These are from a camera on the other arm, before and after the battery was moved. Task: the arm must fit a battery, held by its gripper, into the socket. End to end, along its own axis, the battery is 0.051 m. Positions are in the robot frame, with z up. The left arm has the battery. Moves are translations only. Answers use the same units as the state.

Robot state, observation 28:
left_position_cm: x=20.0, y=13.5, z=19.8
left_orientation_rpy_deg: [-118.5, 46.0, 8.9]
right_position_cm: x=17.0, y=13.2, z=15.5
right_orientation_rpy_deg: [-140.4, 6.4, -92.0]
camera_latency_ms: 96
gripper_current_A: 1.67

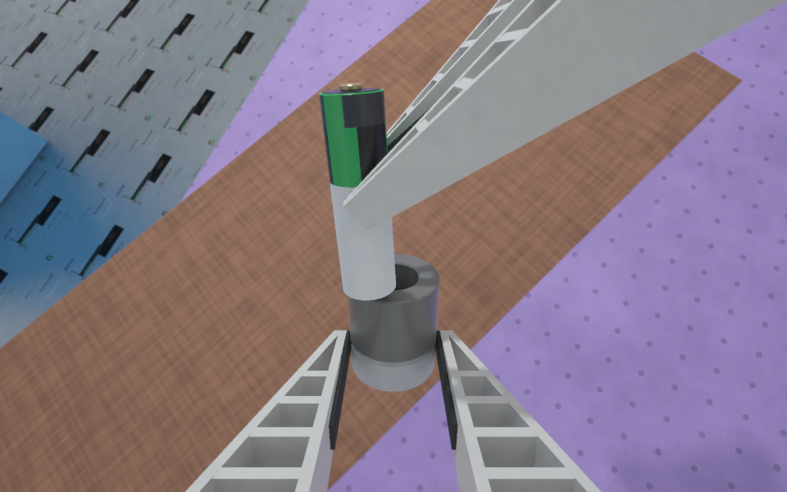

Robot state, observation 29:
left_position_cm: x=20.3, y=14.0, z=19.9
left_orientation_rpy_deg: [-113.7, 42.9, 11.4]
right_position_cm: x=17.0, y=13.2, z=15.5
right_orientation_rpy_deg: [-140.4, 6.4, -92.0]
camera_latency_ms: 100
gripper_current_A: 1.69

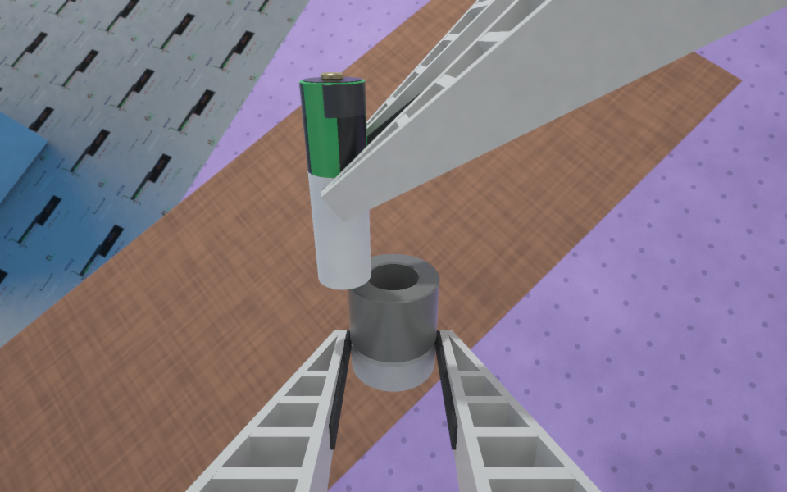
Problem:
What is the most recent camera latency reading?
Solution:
100 ms

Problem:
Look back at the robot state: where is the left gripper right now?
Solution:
x=20.3, y=14.0, z=19.9
